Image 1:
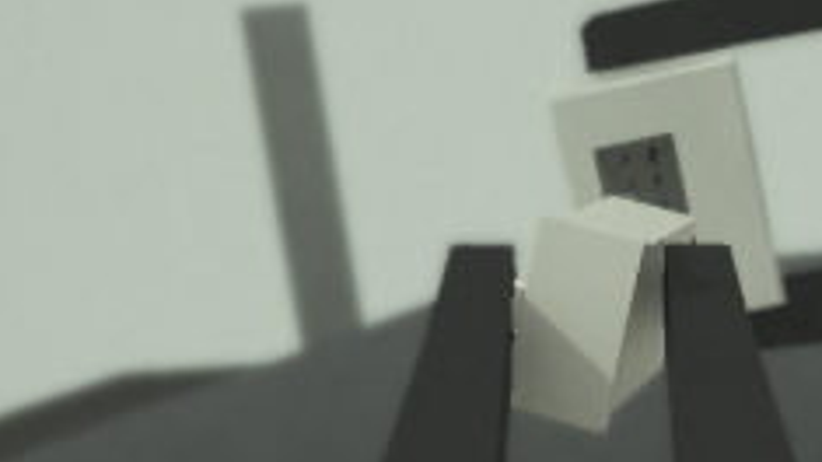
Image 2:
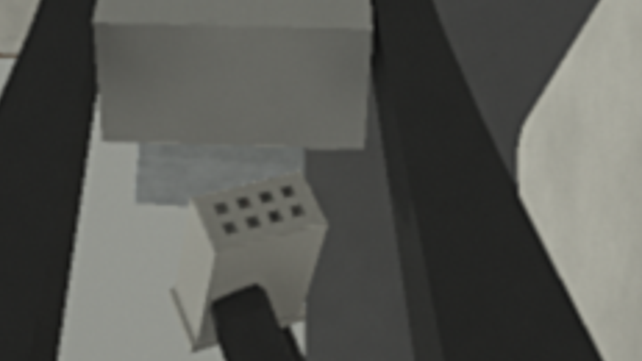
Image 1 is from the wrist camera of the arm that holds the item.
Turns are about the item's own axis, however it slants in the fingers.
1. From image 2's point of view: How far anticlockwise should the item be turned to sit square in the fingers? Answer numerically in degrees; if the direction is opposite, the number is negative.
-12.6

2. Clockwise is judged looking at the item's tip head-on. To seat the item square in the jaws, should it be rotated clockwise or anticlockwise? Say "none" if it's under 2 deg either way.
Clockwise

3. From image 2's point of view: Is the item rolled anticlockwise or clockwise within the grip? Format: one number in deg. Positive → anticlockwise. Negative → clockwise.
12.6
